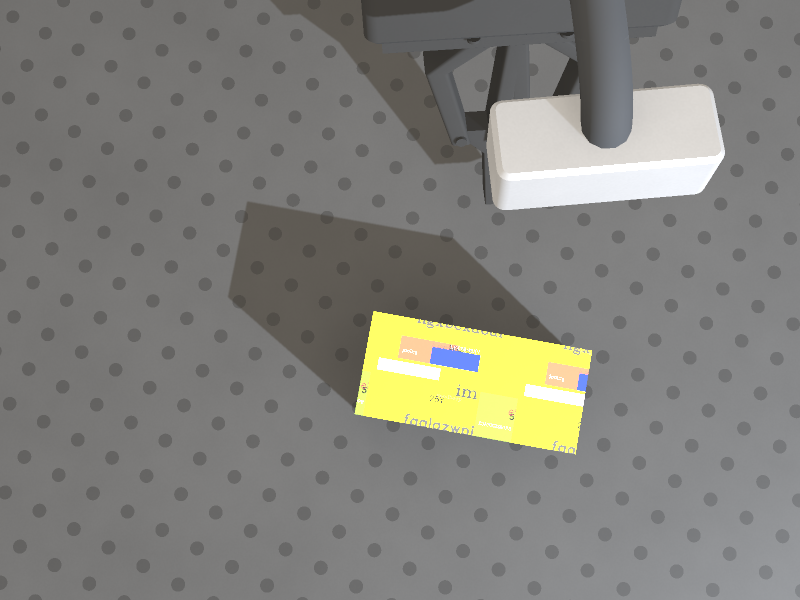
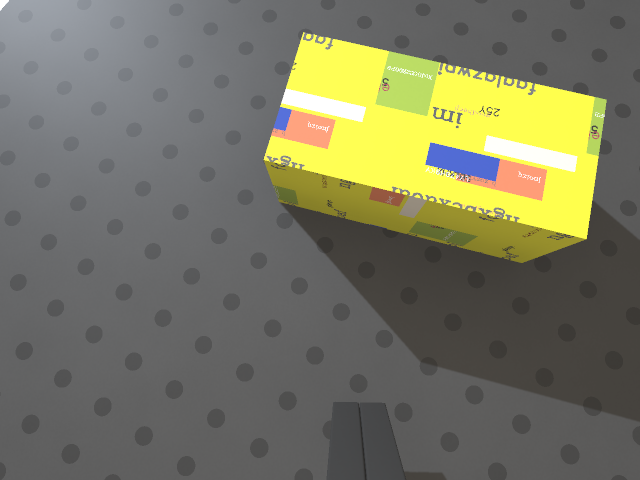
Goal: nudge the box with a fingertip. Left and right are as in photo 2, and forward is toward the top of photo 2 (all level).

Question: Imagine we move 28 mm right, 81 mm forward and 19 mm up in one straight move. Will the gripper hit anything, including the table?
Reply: Yes

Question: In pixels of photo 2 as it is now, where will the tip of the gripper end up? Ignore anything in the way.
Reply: (448, 151)
